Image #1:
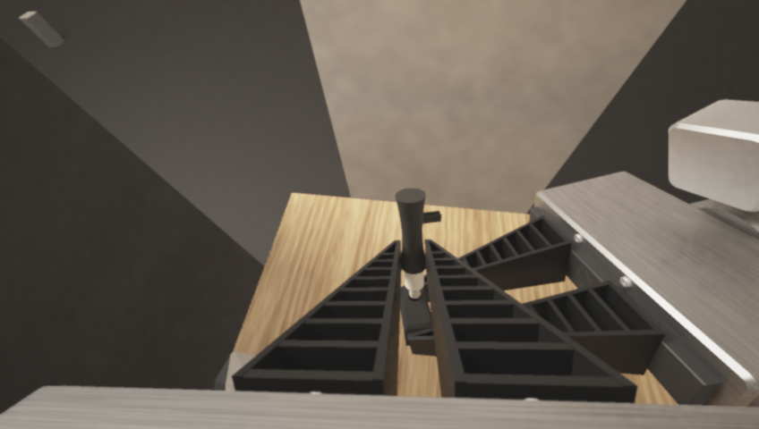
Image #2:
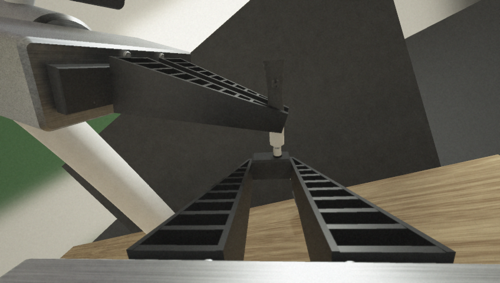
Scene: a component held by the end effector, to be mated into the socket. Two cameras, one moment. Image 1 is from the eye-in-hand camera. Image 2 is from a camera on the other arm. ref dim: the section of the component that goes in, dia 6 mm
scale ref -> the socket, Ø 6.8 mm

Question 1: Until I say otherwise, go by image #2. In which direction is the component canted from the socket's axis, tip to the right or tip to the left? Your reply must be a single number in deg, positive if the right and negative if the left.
0
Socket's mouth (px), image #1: [414, 296]
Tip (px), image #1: [414, 294]
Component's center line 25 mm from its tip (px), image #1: [413, 262]
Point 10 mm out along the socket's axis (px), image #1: [413, 284]
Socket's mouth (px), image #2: [277, 155]
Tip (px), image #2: [277, 154]
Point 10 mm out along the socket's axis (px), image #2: [277, 143]
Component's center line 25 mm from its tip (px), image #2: [276, 122]
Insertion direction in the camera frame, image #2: [0.09, 0.92, 0.38]
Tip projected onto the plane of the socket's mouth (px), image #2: [277, 155]
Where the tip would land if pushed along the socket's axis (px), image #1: [414, 296]
